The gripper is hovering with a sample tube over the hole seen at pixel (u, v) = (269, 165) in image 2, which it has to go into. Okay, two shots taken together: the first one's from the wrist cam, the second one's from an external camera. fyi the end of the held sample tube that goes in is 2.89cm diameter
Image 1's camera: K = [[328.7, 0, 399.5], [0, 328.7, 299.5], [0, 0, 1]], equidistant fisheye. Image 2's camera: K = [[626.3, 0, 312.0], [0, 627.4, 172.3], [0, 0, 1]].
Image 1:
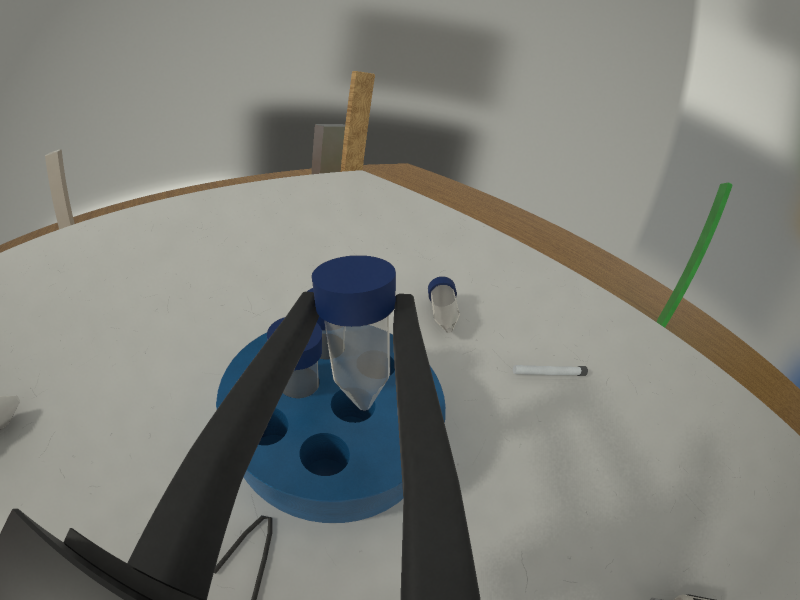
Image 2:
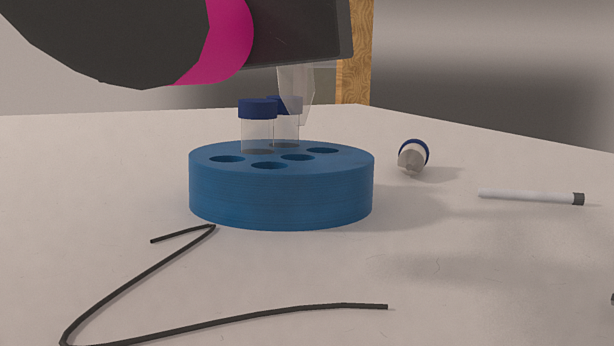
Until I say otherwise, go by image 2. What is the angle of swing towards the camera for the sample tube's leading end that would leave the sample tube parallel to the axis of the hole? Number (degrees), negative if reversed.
-5

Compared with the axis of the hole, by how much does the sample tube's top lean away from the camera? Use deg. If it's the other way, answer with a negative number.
5

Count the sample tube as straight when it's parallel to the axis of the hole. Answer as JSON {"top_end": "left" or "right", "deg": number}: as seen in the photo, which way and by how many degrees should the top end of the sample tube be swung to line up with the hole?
{"top_end": "right", "deg": 7}

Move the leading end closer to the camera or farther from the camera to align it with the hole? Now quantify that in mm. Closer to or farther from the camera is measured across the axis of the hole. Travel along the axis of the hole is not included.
11.6 mm closer

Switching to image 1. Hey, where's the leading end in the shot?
x=364, y=405

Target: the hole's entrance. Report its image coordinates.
x=324, y=453

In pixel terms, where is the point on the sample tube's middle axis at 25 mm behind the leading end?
x=361, y=373

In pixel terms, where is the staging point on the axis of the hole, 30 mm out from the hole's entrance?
x=323, y=427

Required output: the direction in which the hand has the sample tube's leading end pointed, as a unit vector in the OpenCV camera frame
[-0.01, 0.85, 0.52]

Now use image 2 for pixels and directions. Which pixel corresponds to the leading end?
x=300, y=125

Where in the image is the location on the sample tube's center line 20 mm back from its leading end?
x=298, y=100

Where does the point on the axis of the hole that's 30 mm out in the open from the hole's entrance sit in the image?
x=270, y=128

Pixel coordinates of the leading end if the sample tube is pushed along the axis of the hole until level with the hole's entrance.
x=299, y=163

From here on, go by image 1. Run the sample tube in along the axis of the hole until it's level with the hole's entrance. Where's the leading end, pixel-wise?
x=361, y=434
